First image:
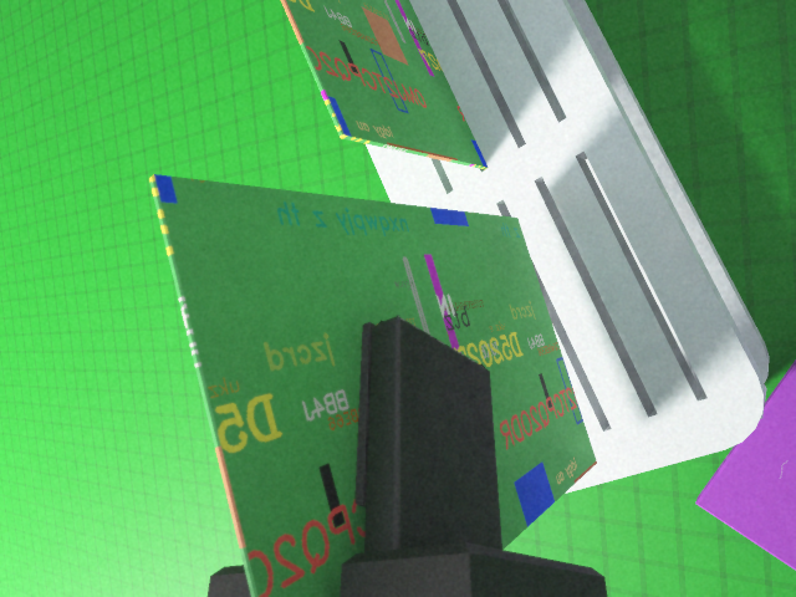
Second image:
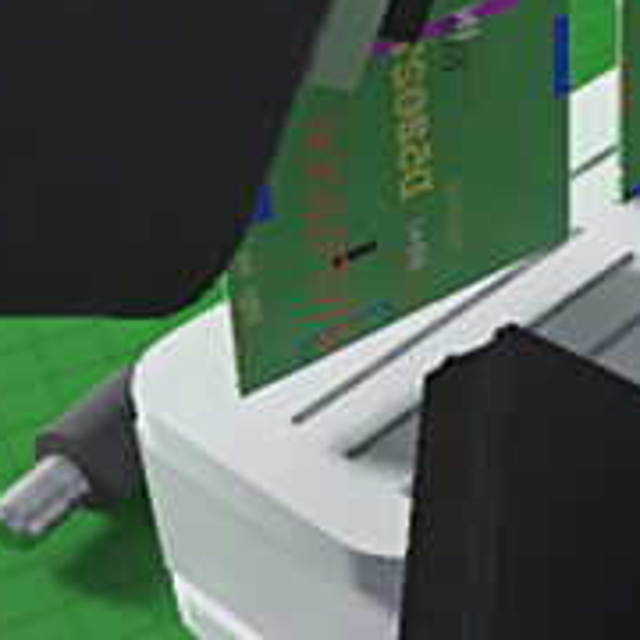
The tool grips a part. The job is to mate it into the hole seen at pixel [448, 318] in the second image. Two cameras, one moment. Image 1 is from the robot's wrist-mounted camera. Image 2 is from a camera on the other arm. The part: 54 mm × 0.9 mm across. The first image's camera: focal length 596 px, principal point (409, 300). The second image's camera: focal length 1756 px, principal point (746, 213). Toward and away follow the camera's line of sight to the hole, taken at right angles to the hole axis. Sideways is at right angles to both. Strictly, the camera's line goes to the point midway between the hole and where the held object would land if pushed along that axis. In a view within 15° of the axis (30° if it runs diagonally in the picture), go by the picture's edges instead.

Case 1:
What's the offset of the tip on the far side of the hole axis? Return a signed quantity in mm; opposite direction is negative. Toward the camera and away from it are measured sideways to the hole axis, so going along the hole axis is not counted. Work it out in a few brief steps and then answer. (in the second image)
The second image: tip at (416, 311), hole at (448, 318)
The first image: tip at (554, 337), hole at (551, 312)
Let g be the gap along the axis, d the offset away from the second image's camera, and s the offset to the right in the second image
s ≈ -4.1 mm
In the second image it looks 1.2 mm out along the axis: 0.78 g + 0.63 d + 0.01 s = 1.2
In the first image it looks 5.3 mm across the axis (down is positive): -0.58 d - 0.81 s = 5.3
Solving: g = 4.3 mm, d = -3.4 mm
Answer: -3.4
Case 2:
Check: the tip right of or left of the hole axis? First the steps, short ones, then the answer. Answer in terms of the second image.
Tip at (416, 311), hole at (448, 318)
Gap along the axis ≈ 4.3 mm
Pushed straight in, it lands at (419, 336)
Its miss has a component of 30.5 px left
Scale that way ≈ 7.49 px/mm
Offset = 30.5 / 7.49 = 4.1 mm
Answer: left
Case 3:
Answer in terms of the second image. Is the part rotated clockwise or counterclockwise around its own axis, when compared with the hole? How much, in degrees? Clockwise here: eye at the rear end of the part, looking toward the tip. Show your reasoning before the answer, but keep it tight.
Across its tip, its midline runs from (250, 393) to (561, 239)
Matched to the hole, that would run from (265, 404) to (546, 231)
So it's rolled about 7° clockwise
Answer: 7 degrees clockwise
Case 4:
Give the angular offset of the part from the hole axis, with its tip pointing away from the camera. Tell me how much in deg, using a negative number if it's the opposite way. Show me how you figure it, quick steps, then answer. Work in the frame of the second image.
If it were straight, the part would be seen about 52° from end-on
It's seen about 54° from end-on
Its rear end leans 54 - 52 = 2° away from the camera, so its tip points toward the camera
Answer: -2
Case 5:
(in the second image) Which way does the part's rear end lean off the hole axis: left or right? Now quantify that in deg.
1 degree right
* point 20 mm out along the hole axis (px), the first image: (517, 323)
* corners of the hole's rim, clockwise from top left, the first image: (496, 205), (504, 200), (611, 427), (602, 430)
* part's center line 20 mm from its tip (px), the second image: (408, 183)
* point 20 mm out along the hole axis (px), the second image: (439, 198)
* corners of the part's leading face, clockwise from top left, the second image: (248, 391), (559, 238), (563, 241), (252, 395)
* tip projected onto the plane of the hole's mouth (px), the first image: (561, 334)
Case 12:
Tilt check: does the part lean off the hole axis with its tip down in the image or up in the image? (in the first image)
down
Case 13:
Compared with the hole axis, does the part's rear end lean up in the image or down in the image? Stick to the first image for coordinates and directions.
up
